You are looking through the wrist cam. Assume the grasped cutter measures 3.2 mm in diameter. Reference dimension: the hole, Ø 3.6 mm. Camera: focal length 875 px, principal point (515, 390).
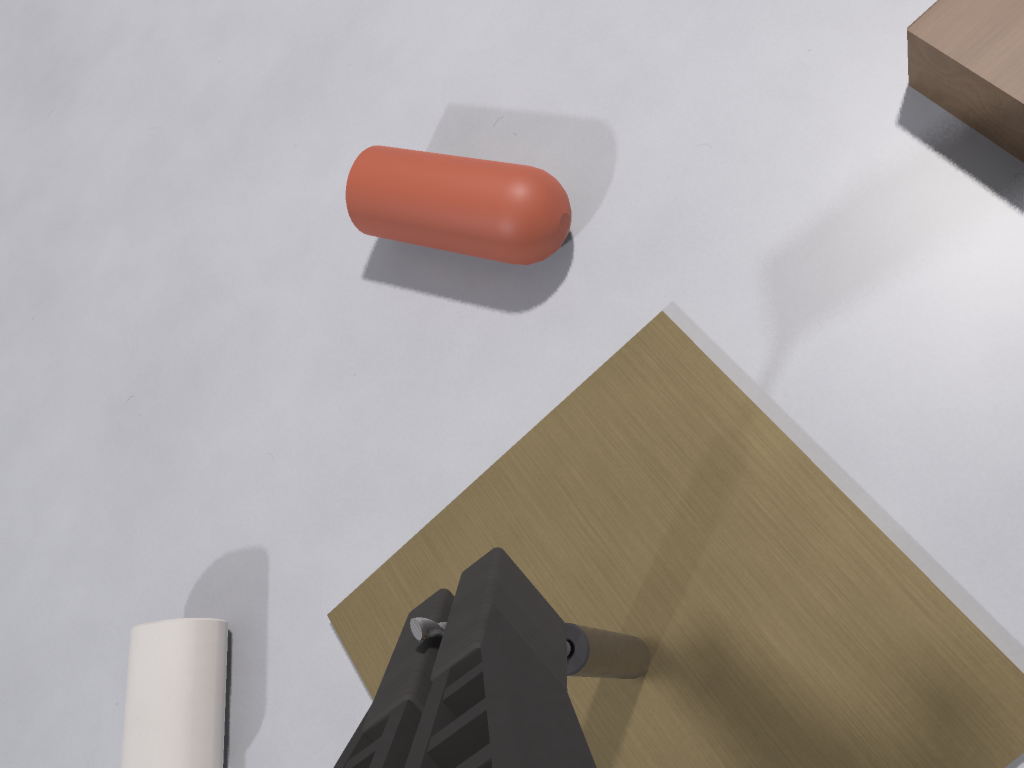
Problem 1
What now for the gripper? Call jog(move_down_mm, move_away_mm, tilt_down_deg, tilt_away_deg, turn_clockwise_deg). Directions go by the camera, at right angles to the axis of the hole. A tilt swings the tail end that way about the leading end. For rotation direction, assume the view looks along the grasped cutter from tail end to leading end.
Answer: jog(0.0, 0.1, 0, 0, 0)
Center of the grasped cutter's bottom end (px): (563, 648)
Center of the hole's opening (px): (564, 648)
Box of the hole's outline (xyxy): [556, 639, 573, 658]
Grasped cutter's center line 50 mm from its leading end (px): (433, 631)
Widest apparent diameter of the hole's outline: 20 px
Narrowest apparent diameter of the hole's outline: 17 px
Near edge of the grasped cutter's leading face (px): (571, 649)
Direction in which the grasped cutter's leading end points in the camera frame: [0.41, 0.30, 0.86]
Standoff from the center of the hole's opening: 1.0 mm
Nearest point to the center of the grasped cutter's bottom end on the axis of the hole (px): (563, 648)
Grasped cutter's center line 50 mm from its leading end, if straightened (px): (433, 632)
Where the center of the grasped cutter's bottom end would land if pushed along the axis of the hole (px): (565, 648)
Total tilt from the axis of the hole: 0 degrees
